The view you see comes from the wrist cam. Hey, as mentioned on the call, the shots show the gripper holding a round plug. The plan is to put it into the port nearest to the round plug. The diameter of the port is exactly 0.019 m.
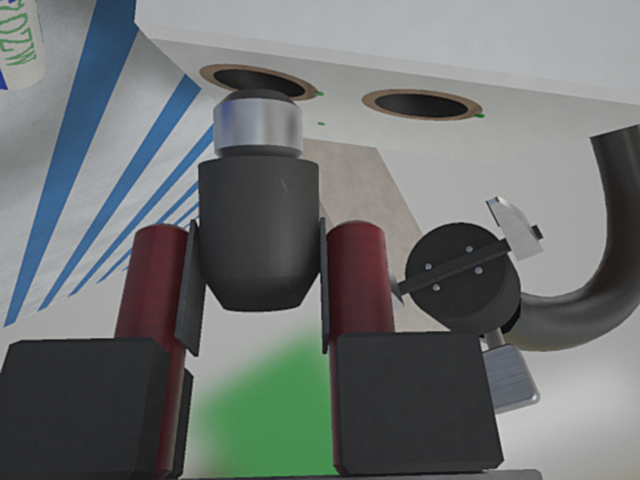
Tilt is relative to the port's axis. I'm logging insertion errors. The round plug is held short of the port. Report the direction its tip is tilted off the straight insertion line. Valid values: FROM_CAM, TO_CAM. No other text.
FROM_CAM
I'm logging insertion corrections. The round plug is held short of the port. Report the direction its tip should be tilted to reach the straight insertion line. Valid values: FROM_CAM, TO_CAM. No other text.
TO_CAM
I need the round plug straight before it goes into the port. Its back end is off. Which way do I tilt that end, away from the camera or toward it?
Away from the camera.
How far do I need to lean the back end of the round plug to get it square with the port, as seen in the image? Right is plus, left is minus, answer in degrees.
-8.1°
